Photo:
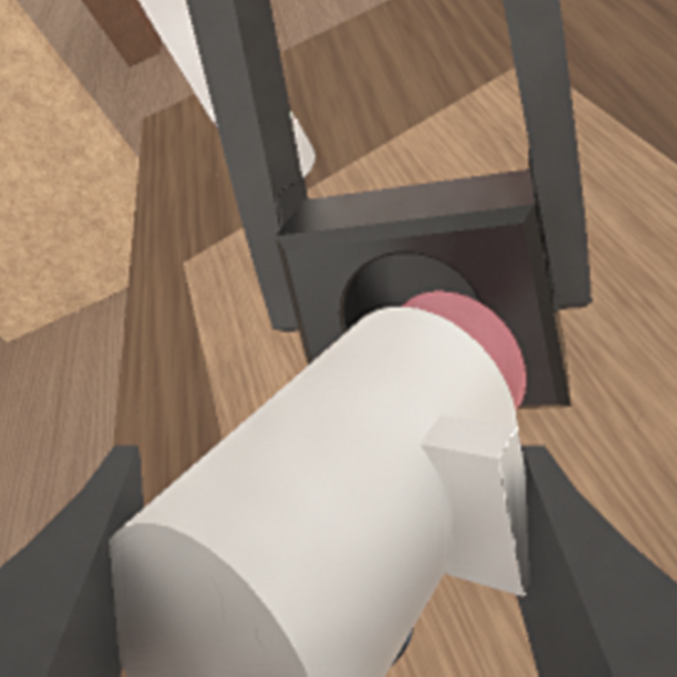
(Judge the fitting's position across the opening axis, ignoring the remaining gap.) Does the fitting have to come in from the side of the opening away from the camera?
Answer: No
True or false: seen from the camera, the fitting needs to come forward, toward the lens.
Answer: False
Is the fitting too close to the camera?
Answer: Yes.
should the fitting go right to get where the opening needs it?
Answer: no
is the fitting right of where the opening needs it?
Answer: yes
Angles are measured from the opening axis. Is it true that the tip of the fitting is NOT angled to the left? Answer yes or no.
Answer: yes
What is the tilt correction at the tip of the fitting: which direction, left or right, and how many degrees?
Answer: Left, 18°
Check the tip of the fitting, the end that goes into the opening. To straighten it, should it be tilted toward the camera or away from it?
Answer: Away from it
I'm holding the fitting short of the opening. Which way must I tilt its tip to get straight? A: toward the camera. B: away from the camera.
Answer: B
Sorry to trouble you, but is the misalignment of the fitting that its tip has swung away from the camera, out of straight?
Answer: No
